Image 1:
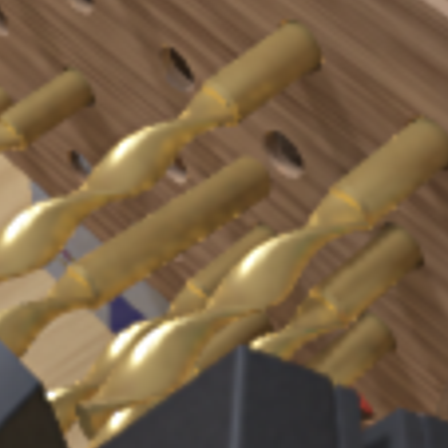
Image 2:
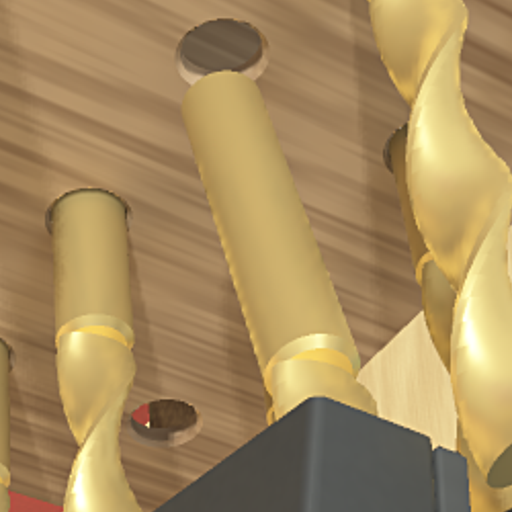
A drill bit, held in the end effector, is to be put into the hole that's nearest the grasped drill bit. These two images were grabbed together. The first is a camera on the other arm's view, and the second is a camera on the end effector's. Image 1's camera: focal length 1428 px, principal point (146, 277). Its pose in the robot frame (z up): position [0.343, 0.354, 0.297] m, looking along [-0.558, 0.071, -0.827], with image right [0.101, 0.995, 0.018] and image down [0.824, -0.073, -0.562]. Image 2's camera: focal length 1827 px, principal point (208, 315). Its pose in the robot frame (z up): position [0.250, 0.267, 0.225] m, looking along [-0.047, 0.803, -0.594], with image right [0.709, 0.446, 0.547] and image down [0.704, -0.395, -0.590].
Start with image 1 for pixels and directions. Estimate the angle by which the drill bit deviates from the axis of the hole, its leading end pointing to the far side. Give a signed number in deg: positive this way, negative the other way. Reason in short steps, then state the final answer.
Leading end at (256, 175)
30 mm back along its center line: (84, 286)
If it were straight, that would be at (80, 310)
The difference has a component of 14.4 px to the near side
At about 3.04 px/mm, that's 14.4 / 3.04 = 4.7 mm
Its rear end leans asin(4.7 / 30) = 9° that way, so its leading end points to the far side
=> 9

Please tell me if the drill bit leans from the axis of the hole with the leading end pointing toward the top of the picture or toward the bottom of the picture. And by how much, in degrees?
down, 4°

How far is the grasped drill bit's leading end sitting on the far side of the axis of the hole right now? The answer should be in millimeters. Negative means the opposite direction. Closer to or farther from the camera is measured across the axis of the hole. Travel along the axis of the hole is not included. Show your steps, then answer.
Image 1: leading end at (256, 175), hole at (283, 154)
Image 2: leading end at (220, 101), hole at (222, 55)
Let g be the gap along the axis, d the offset away from image 1's camera, and s the offset downward in image 1
s ≈ 0.1 mm
In image 1 it looks 4.3 mm out along the axis: 0.86 g + 0.51 d = 4.3
In image 2 it looks -0.6 mm across the axis (right is positive): -0.91 d + 0.41 s = -0.6
Solving: g = 4.6 mm, d = 0.7 mm
=> 0.7
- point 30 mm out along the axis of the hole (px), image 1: (110, 286)
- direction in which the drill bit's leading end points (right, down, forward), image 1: [0.70, -0.47, 0.54]
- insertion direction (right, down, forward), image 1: [0.73, -0.56, 0.40]
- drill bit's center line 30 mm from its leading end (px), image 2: (311, 369)
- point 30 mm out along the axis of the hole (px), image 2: (262, 358)
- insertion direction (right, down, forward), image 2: [-0.08, -0.74, 0.66]
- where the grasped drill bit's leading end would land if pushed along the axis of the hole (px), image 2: (215, 61)
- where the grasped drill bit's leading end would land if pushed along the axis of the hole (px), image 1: (281, 156)

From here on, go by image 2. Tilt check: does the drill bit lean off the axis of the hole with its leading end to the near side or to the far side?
far side
